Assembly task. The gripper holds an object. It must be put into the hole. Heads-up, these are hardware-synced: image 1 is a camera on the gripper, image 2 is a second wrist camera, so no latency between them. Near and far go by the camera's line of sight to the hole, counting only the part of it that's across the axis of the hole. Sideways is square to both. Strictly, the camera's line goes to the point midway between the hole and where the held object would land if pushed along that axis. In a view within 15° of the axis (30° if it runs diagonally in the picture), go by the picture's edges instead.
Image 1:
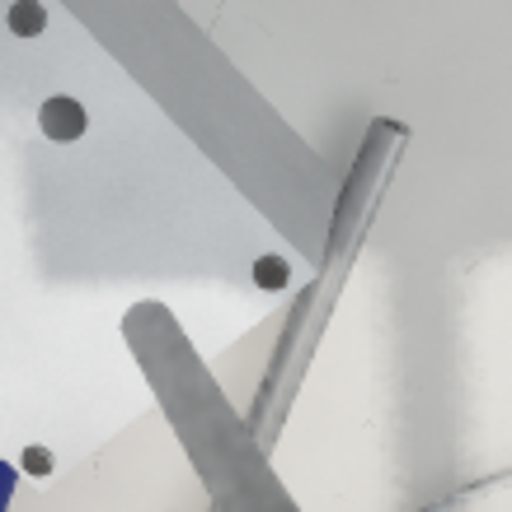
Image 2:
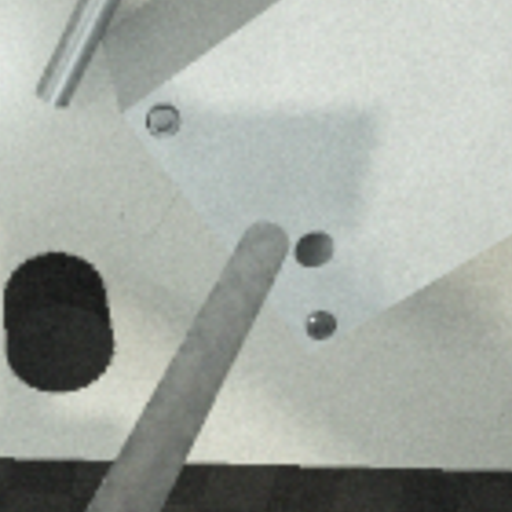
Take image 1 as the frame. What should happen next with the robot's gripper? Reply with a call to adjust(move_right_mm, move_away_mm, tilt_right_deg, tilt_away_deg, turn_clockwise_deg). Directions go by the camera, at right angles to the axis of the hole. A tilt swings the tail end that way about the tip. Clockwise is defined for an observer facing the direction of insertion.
adjust(-26.9, -5.3, -20, 16, 0)
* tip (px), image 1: (147, 324)
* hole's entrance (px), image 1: (62, 119)
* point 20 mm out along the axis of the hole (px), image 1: (26, 163)
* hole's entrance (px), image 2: (314, 249)
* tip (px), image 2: (266, 242)
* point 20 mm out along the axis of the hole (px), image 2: (341, 303)
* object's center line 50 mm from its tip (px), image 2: (173, 416)
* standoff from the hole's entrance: 33.3 mm
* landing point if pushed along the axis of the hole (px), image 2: (229, 156)
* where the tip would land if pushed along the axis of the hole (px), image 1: (188, 230)
